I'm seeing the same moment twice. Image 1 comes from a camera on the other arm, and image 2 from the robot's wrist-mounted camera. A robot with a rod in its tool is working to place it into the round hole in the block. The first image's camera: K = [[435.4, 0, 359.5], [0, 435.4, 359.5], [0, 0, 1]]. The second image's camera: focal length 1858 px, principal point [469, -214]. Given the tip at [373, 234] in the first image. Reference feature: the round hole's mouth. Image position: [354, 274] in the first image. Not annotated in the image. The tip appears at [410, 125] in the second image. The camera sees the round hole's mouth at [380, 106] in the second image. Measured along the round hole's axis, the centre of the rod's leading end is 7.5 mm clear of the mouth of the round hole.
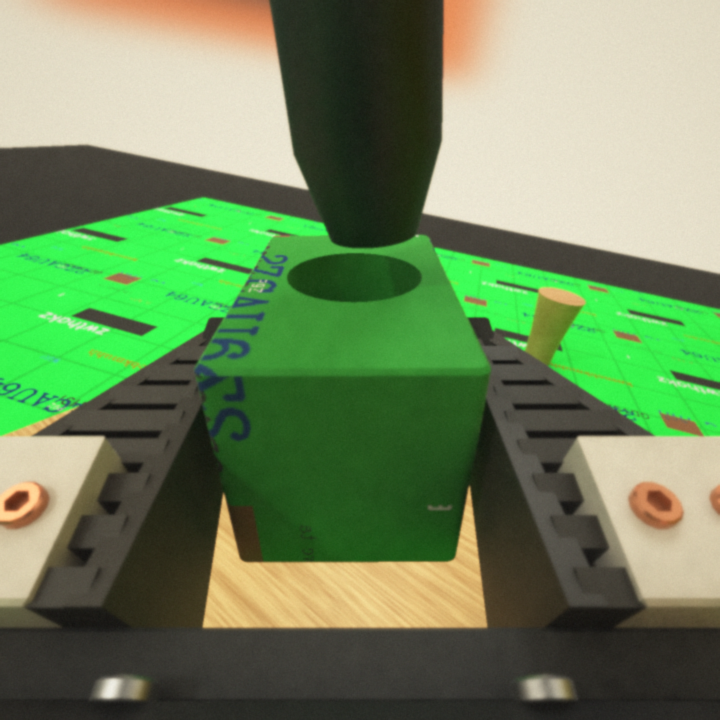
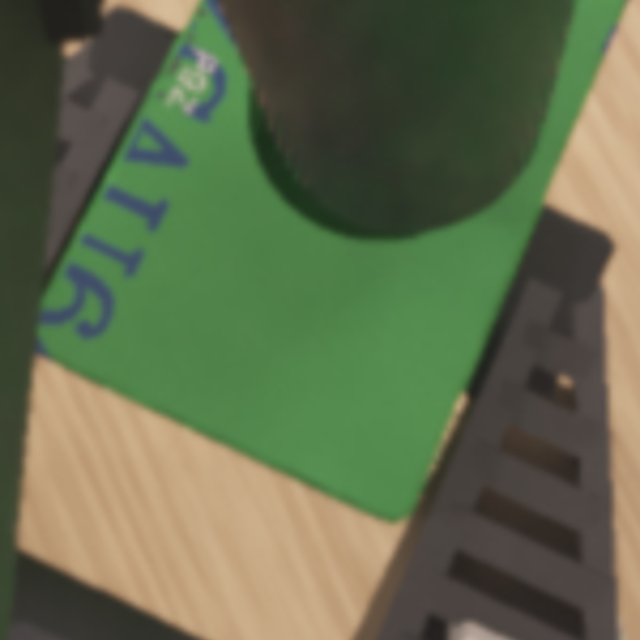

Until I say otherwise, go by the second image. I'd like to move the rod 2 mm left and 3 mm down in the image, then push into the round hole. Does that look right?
No. That move goes the wrong way. Tilt the rod's back end 5° right, pivoting on its tip. Move the rod 2 mm left and 3 mm up in the image. Then slide it straight in.
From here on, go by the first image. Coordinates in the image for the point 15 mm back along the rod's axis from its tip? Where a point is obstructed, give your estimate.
[365, 130]
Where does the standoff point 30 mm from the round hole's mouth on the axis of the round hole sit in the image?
[352, 67]
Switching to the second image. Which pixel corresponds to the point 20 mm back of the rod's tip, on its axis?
[406, 70]
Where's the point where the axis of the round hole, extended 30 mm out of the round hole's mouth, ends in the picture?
[403, 29]
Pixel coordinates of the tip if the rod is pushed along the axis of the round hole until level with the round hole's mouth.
[404, 140]
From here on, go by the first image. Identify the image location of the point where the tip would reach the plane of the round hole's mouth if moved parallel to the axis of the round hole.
[372, 278]
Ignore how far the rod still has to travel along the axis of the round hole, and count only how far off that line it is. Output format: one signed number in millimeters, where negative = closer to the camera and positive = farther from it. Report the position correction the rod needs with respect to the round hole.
2
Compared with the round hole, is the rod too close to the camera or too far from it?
Too close
